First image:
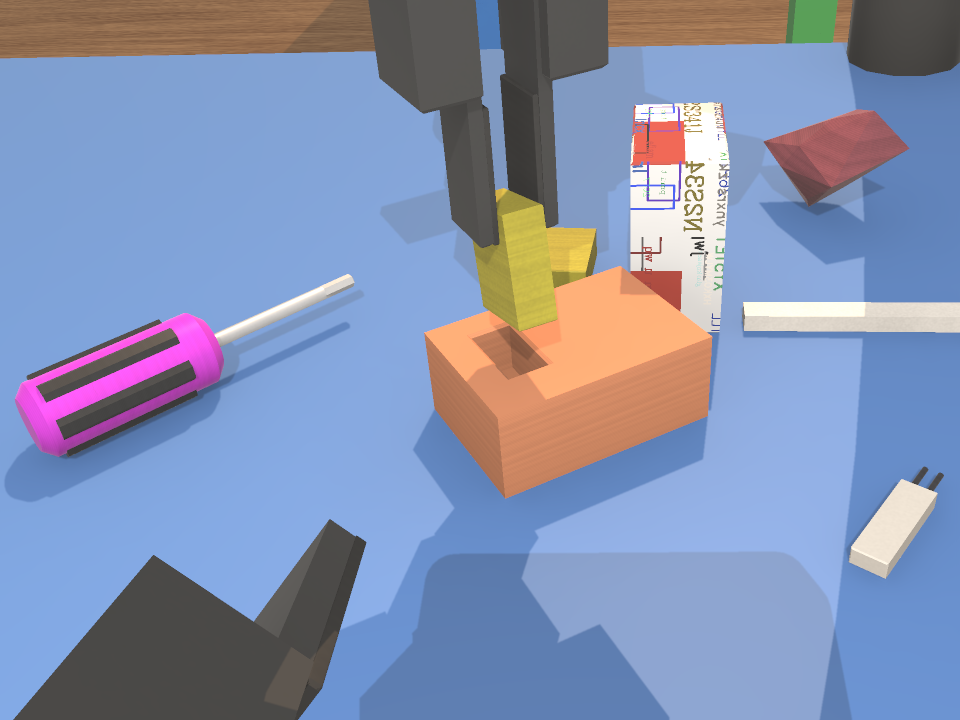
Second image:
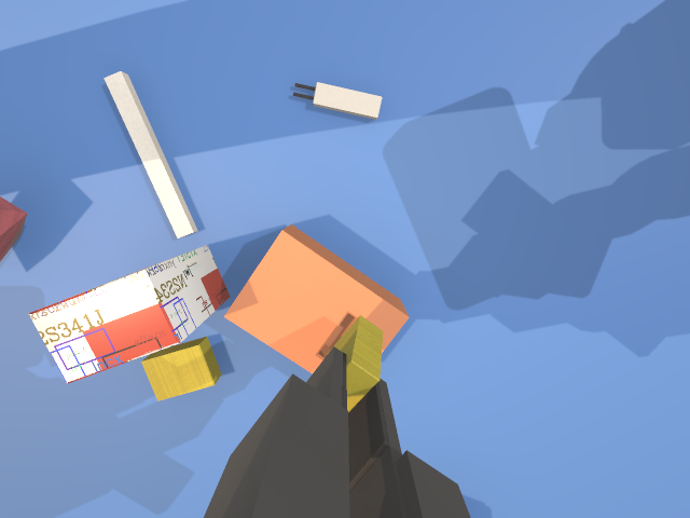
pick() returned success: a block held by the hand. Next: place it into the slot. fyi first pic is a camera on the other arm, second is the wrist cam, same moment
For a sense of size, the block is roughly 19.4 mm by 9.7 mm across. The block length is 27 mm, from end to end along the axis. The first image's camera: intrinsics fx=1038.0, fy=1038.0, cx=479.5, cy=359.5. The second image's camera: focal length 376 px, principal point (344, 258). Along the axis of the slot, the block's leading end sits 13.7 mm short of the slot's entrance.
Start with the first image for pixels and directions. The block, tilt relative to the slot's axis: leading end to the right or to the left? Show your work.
Leading end at (519, 313)
20 mm back along its center line: (507, 230)
If it were straight, that would be at (514, 236)
The difference has a component of 6.0 px to the left
At about 4.56 px/mm, that's 6.0 / 4.56 = 1.3 mm
Its rear end leans asin(1.3 / 20) = 4° that way, so its leading end points to the right
=> Right

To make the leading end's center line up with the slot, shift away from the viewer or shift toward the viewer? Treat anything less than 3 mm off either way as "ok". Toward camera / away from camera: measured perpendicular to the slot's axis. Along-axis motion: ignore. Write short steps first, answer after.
The first image: leading end at (519, 313), slot at (509, 348)
The second image: leading end at (354, 342), slot at (344, 341)
Let g be the gap along the axis, d the offset away from the first image's camera, and s the offset to the right in the first image
s ≈ 3.1 mm
In the first image it looks 7.8 mm out along the axis: 0.82 g + 0.57 d = 7.8
In the second image it looks 3.6 mm across the axis (right is positive): -0.87 d - 0.5 s = 3.6
Solving: g = 13.6 mm, d = -5.9 mm
=> Away

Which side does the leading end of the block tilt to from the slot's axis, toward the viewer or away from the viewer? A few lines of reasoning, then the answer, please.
If it were straight, the block would be seen about 57° from end-on
It's seen about 68° from end-on
Its rear end leans 68 - 57 = 11° away from the viewer, so its leading end points toward the viewer
=> Toward
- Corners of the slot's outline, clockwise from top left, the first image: (471, 335), (508, 322), (548, 362), (509, 376)
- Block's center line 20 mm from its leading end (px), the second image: (347, 378)
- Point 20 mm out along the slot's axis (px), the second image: (344, 365)
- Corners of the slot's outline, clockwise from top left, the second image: (348, 313), (370, 328), (340, 369), (318, 354)
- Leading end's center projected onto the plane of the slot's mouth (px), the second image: (353, 327)
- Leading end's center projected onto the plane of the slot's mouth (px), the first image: (523, 362)
